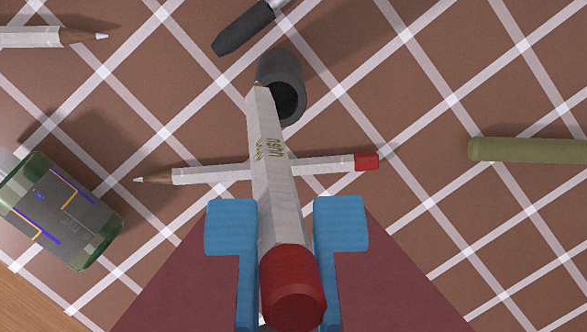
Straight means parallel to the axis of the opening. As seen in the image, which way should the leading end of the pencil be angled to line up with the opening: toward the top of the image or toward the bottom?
bottom
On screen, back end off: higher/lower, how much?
Lower, 2°
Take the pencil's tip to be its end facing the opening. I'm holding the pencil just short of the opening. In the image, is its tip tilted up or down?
Up
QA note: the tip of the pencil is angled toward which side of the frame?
Left
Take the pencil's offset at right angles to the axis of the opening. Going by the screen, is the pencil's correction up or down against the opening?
The correction is down on the screen.
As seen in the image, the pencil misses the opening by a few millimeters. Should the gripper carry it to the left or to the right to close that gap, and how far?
To the right, 7.9 mm
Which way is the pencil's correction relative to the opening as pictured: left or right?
Right
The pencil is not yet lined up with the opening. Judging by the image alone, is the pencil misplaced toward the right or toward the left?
Toward the left
